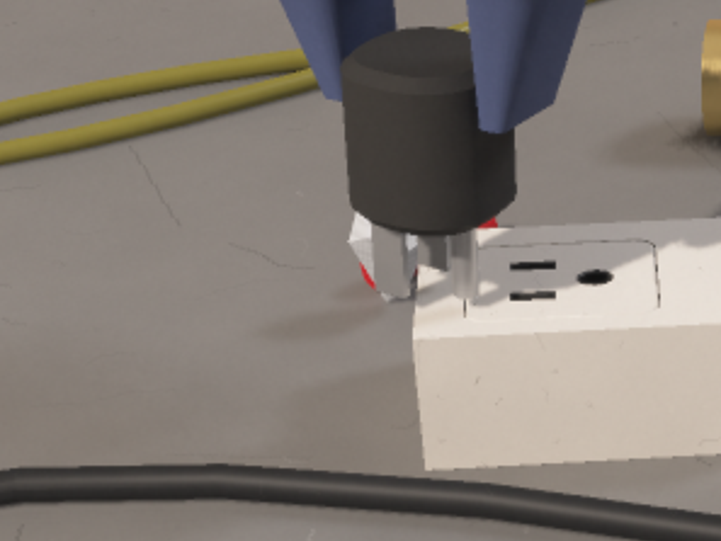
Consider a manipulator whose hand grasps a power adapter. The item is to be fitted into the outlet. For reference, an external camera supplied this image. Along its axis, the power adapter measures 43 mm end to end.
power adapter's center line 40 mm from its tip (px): (427, 71)
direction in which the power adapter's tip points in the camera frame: [-0.03, 0.86, 0.50]

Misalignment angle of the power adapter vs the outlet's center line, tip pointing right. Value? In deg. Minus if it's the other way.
-2

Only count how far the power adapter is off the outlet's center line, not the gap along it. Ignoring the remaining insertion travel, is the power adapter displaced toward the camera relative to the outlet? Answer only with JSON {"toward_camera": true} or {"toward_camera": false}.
{"toward_camera": true}

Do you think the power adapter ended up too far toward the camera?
Yes

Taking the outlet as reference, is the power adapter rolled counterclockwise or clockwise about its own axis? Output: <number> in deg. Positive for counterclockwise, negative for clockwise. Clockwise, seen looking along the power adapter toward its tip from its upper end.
-33

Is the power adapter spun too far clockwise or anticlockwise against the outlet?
clockwise
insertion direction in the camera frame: [0.01, 0.87, 0.50]
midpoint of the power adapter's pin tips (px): (438, 287)
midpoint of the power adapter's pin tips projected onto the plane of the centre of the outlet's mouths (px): (439, 301)
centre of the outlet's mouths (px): (561, 279)

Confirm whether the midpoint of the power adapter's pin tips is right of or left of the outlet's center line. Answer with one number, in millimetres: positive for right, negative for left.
-21.7

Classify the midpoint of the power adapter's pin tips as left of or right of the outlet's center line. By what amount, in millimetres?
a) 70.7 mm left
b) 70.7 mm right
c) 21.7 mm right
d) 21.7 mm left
d
